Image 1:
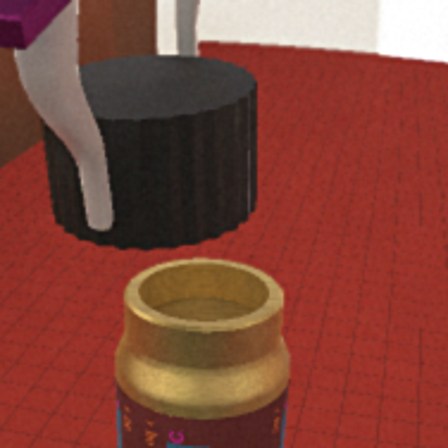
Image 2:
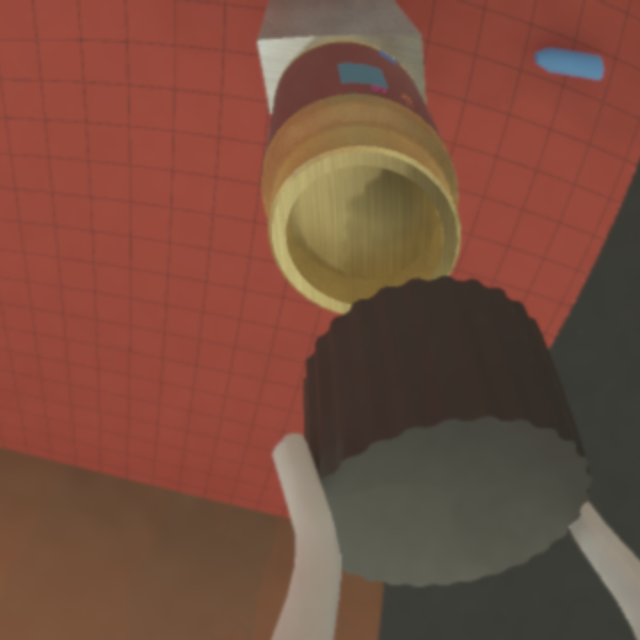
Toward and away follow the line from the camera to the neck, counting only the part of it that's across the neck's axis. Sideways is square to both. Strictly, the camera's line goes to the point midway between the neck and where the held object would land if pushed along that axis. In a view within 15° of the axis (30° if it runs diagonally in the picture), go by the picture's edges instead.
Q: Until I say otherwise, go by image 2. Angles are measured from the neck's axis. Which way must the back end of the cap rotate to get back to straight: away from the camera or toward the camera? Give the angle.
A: Toward the camera, 3°
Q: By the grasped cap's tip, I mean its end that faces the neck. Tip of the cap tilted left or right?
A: Left
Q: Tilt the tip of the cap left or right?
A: Right
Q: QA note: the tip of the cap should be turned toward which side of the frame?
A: Right
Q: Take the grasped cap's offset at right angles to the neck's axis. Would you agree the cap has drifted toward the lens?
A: No
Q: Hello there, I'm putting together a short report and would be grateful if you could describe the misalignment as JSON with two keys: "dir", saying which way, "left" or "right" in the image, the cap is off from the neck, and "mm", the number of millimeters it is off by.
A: {"dir": "right", "mm": 11}
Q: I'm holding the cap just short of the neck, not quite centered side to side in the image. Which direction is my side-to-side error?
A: Rightward.
